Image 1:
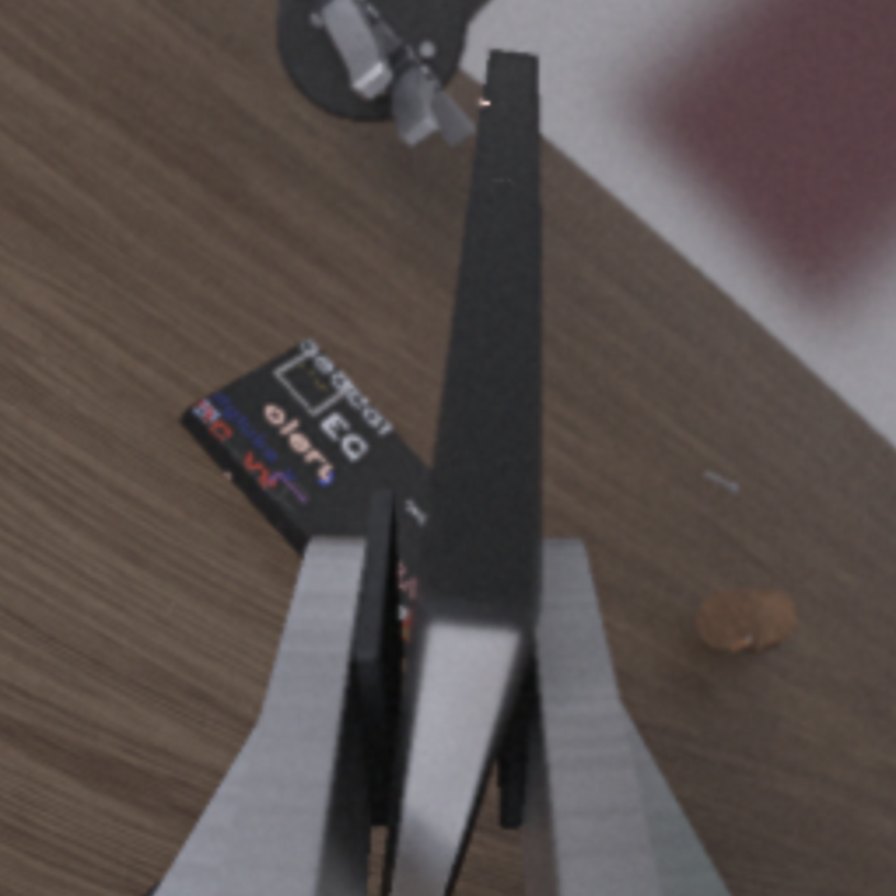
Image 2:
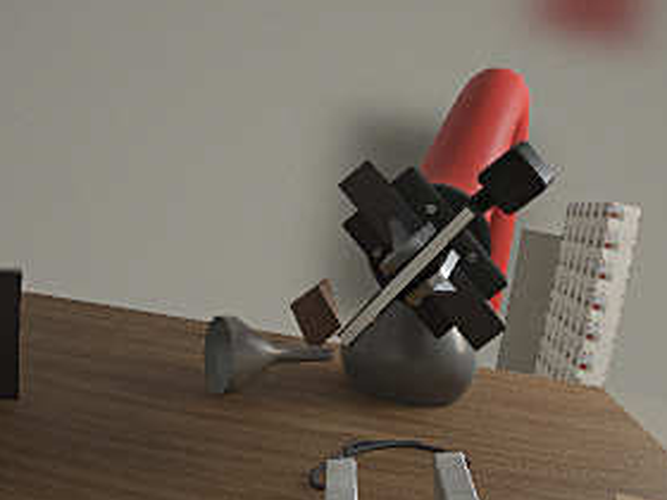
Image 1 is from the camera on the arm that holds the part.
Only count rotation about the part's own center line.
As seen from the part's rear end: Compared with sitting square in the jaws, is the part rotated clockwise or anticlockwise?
Clockwise
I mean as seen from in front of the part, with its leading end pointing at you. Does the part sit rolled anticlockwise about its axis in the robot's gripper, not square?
Yes
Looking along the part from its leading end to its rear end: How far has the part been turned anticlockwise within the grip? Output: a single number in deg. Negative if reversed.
6
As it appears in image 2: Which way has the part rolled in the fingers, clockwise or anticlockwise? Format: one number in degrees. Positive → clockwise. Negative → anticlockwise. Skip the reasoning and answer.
-6
